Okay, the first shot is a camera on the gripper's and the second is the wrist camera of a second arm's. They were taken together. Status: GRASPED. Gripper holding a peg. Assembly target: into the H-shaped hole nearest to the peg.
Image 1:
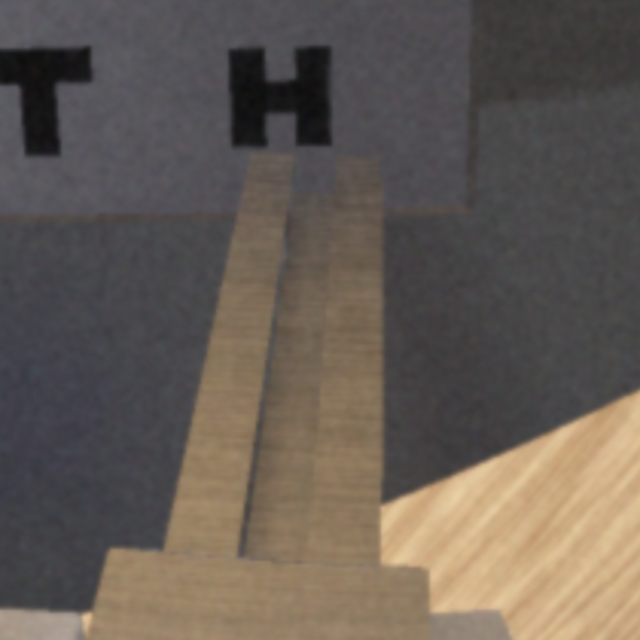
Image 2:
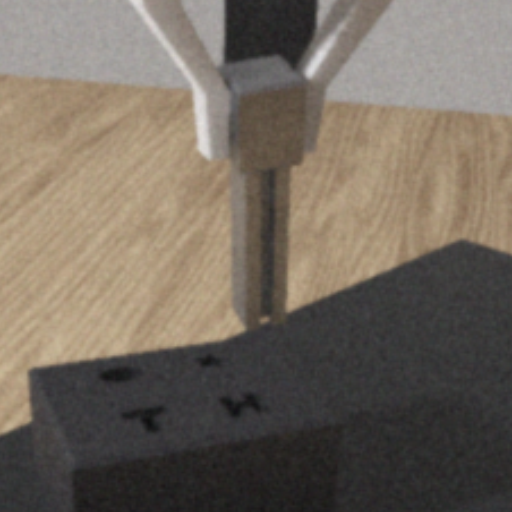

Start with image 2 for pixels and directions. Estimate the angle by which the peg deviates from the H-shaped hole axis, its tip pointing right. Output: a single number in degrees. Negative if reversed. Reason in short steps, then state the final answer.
Tip at [258, 314]
50 mm back along its center line: [259, 172]
If it were straight, that would be at [265, 159]
The difference has a component of 5.2 px left
At about 3.46 px/mm, that's 5.2 / 3.46 = 1.5 mm
Its tail end leans asin(1.5 / 50) = 2° that way, so its tip points right
So: 2
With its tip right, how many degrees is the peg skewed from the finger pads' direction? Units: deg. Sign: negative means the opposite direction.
6
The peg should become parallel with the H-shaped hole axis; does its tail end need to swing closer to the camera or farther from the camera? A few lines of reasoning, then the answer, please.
If it were straight, the peg would be seen about 65° from end-on
It's seen about 54° from end-on
Its tail end leans 65 - 54 = 11° closer to the camera, so its tip points farther from the camera
So: farther
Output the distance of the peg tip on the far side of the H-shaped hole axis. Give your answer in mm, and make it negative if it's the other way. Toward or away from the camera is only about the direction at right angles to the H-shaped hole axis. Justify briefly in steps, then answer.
Image 2: tip at [258, 314], H-shaped hole at [243, 404]
Image 1: tip at [314, 210], H-shaped hole at [281, 97]
Let g be the gap along the axis, d the offset away from image 2's camera, and s the offset to the right in image 2
s ≈ 3.7 mm
In image 2 it looks 28.6 mm out along the axis: 0.87 g + 0.5 d = 28.6
In image 1 it looks 12.3 mm out along the axis: 0.26 g - 0.85 d + 0.45 s = 12.3
Solving: g = 34.1 mm, d = -2.1 mm
So: -2.1
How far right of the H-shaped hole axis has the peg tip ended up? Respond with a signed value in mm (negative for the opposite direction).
3.7
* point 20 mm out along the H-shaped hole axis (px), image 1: [285, 140]
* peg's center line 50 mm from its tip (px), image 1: [275, 581]
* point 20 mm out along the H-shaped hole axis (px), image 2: [245, 351]
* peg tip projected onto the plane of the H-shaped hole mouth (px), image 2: [254, 408]
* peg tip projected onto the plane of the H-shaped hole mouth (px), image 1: [300, 121]
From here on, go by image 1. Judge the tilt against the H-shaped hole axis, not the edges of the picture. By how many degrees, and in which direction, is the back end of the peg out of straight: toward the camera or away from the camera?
9°, away from the camera
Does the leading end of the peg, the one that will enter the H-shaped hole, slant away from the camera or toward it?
toward
